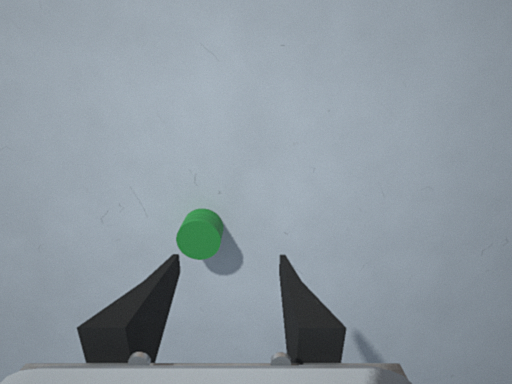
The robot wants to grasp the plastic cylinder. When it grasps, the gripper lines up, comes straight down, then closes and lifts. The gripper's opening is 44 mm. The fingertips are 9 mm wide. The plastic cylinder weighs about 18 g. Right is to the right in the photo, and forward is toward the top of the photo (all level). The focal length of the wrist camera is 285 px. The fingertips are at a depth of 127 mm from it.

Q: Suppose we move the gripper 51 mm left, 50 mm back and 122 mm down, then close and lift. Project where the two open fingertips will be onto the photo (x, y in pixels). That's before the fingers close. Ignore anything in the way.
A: (160, 231) and (209, 231)

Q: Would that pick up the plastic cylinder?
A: No.

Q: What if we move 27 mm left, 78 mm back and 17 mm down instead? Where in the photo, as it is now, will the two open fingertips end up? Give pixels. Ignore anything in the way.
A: (153, 359) and (228, 359)

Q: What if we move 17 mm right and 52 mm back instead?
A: (222, 350) and (309, 350)

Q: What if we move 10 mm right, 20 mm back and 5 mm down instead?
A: (207, 291) and (298, 291)

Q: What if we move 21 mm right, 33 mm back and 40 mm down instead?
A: (235, 270) and (306, 270)
